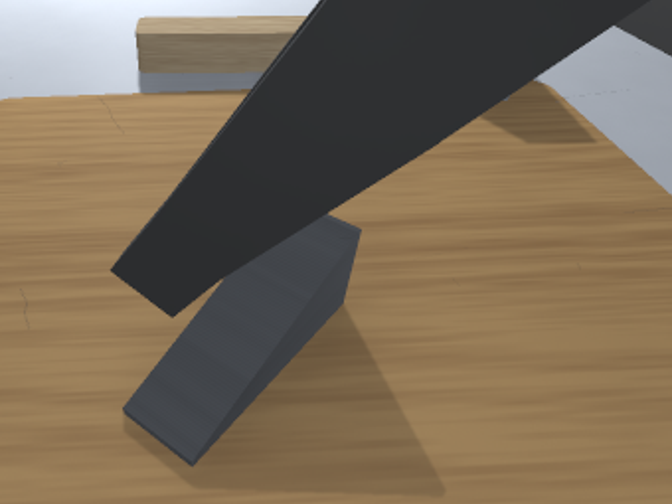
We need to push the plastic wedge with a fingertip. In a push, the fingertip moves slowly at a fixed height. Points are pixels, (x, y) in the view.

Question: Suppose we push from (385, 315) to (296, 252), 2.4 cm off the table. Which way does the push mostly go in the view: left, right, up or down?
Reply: left

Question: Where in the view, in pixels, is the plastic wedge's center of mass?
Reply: (265, 310)

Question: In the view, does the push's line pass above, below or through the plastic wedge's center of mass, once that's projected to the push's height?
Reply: Above it

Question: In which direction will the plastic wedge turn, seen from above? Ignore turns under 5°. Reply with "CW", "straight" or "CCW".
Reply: CCW
